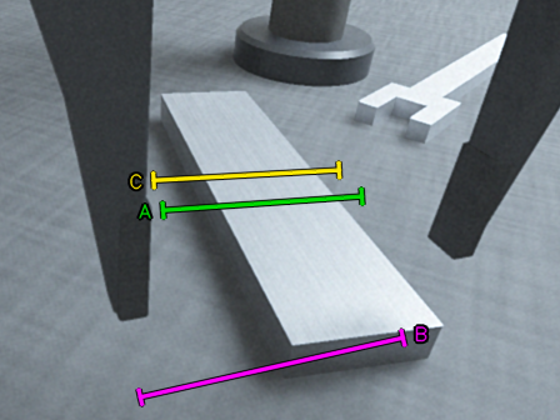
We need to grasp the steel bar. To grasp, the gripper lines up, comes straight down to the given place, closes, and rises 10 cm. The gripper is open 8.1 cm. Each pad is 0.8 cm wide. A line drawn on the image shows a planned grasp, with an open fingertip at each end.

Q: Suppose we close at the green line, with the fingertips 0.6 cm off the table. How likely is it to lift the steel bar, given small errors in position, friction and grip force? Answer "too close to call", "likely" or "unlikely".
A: likely
